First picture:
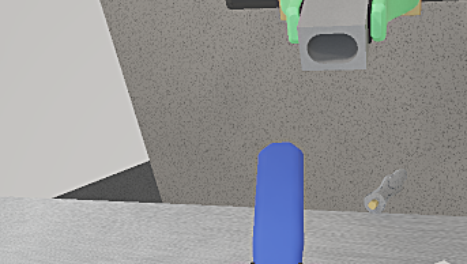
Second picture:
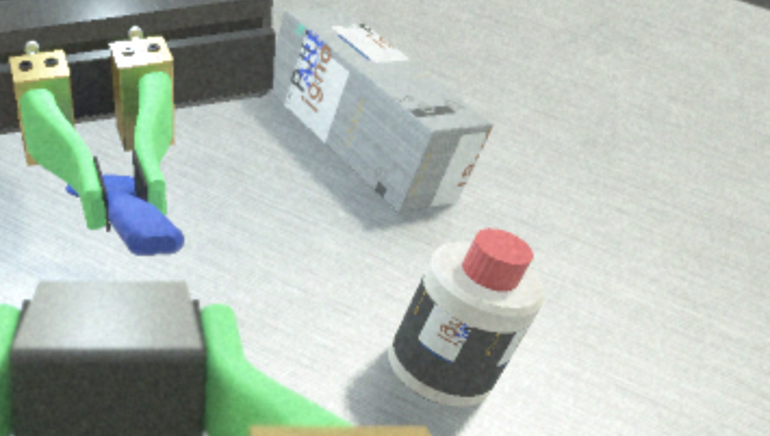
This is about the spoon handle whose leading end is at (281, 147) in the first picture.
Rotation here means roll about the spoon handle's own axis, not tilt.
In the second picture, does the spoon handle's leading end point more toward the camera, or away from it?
Toward
